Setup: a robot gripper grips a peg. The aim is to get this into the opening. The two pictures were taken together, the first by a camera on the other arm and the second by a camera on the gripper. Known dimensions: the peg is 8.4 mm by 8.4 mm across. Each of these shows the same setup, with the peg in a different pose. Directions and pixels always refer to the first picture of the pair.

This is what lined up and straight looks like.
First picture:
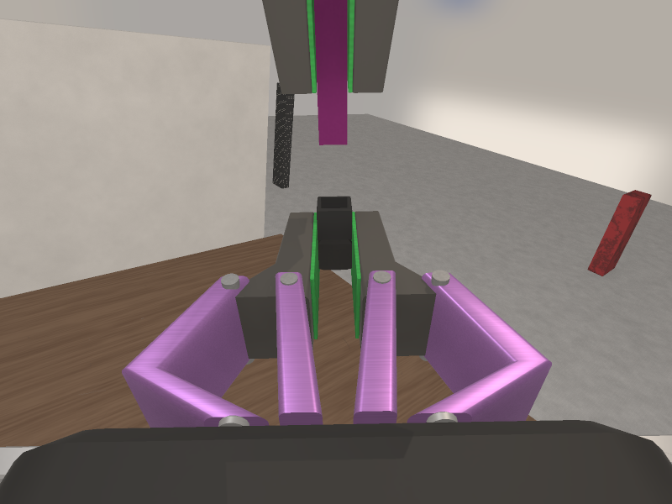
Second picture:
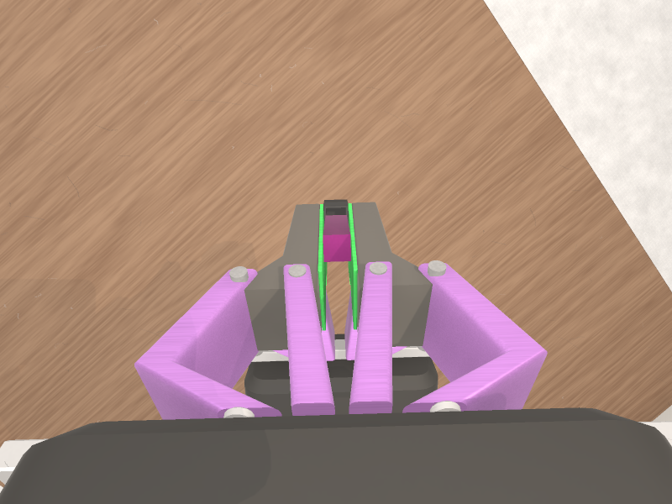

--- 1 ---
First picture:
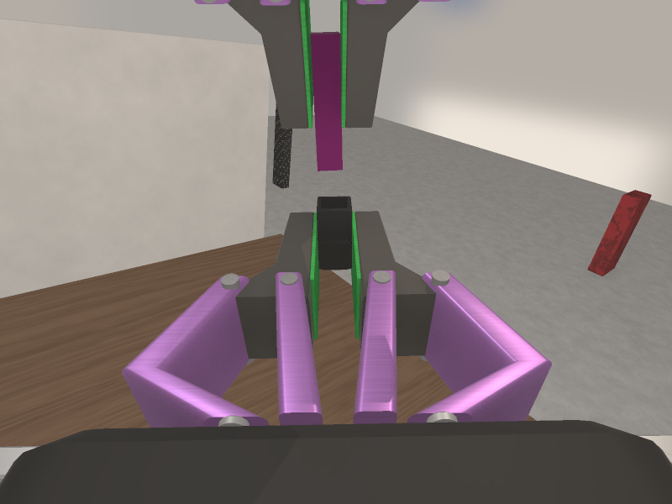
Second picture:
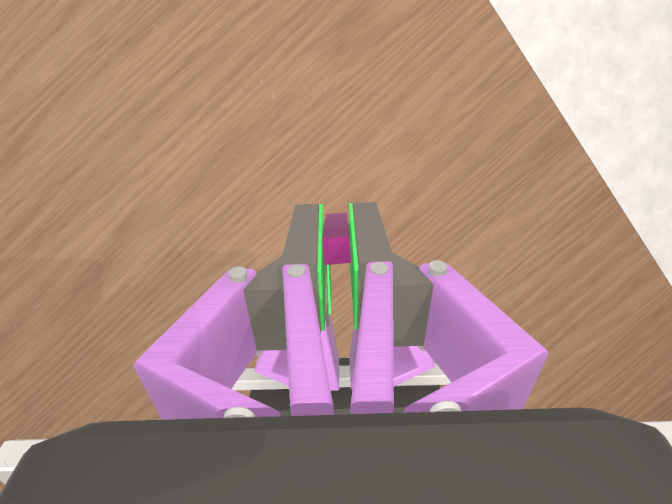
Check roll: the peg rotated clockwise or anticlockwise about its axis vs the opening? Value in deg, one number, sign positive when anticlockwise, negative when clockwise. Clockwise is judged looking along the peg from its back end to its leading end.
3.4
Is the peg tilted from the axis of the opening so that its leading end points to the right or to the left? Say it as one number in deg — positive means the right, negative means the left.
0.6
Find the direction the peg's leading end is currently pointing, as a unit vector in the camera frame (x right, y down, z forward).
[0.02, 0.85, 0.53]

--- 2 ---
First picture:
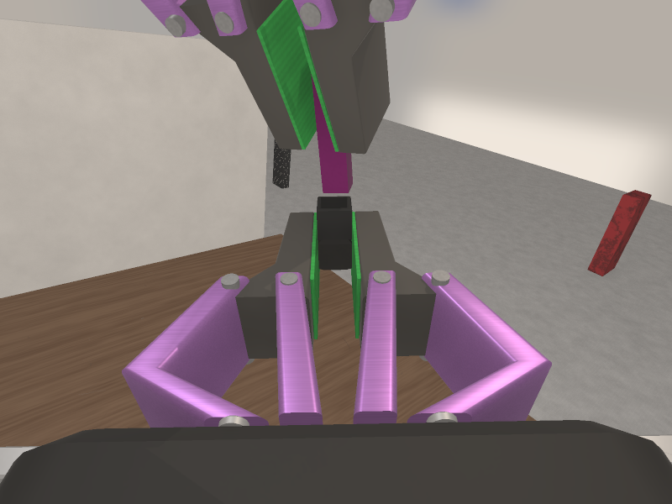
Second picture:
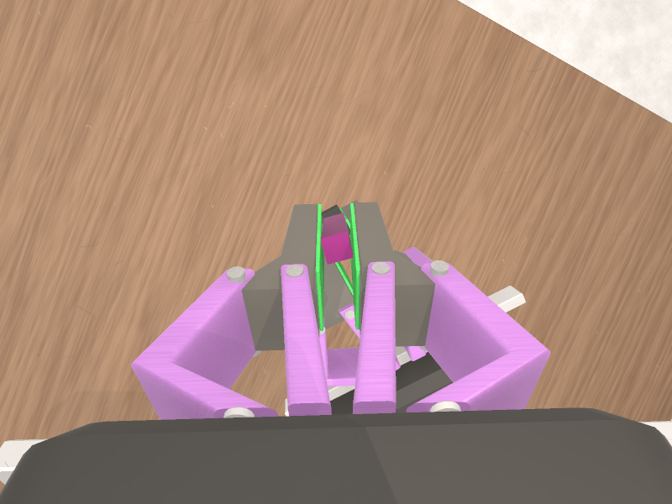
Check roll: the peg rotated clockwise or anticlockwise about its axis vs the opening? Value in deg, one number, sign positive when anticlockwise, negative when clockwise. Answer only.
-12.2
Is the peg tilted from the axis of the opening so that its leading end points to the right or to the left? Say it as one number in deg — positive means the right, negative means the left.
3.5
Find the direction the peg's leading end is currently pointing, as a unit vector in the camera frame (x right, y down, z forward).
[0.08, 0.86, 0.51]

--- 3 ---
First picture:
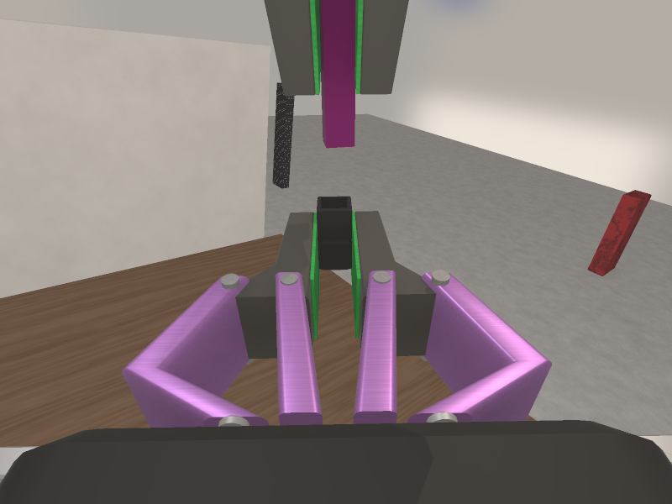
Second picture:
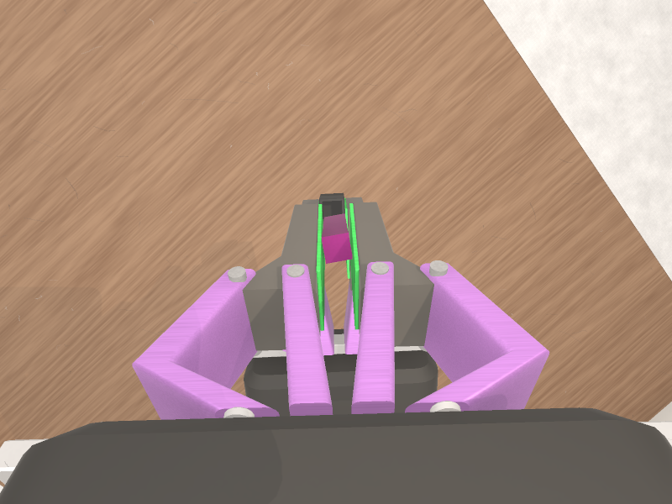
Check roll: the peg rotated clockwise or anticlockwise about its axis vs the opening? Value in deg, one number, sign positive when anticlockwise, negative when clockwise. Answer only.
7.6
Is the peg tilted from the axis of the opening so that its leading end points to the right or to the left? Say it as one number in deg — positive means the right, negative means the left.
0.0
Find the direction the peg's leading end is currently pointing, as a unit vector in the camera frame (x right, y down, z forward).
[0.01, 0.86, 0.51]
